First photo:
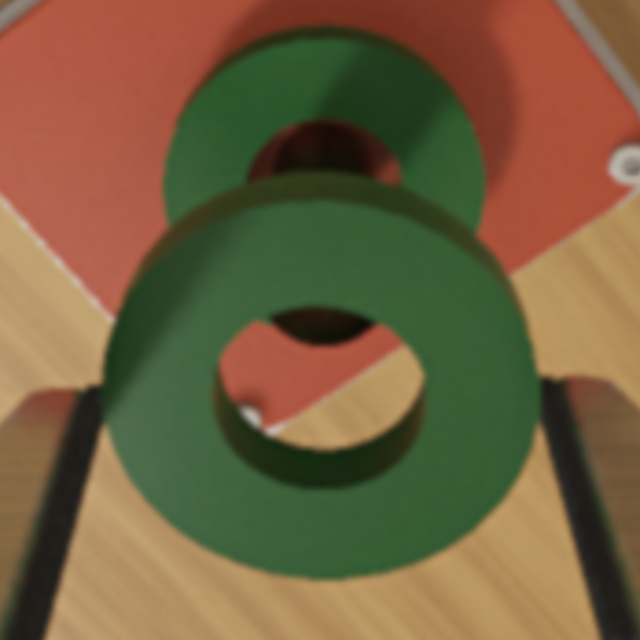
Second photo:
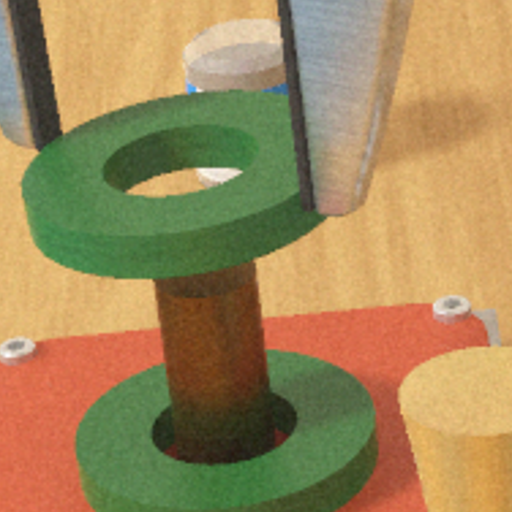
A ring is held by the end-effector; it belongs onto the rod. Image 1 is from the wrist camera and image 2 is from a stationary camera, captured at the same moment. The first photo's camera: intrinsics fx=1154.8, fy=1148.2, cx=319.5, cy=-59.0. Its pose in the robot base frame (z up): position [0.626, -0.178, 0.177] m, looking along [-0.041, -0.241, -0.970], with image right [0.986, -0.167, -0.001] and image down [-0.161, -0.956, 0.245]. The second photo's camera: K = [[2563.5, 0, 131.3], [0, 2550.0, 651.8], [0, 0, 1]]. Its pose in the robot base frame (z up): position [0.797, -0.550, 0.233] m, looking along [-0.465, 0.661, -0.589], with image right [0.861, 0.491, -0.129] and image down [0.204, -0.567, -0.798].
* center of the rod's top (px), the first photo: [324, 292]
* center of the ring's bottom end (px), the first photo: [321, 360]
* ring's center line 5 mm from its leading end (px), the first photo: [319, 388]
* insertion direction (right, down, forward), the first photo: [0.00, -0.24, 0.97]
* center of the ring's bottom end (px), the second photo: [187, 202]
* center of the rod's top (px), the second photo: [204, 272]
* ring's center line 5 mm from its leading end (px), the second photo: [182, 172]
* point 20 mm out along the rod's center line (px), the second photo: [189, 153]
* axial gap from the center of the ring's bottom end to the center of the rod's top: 12 mm
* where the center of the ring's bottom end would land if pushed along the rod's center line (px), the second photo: [197, 275]
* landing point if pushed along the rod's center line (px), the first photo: [321, 301]
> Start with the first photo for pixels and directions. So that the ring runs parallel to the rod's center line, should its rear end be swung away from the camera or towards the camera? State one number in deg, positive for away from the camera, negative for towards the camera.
-1
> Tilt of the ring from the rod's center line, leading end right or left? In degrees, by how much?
right, 2 deg
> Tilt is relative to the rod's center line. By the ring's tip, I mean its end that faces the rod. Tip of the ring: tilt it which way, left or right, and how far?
2° to the left
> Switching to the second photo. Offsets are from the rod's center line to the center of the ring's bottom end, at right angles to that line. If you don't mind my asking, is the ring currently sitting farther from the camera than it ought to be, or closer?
closer
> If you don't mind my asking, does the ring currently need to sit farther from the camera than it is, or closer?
farther
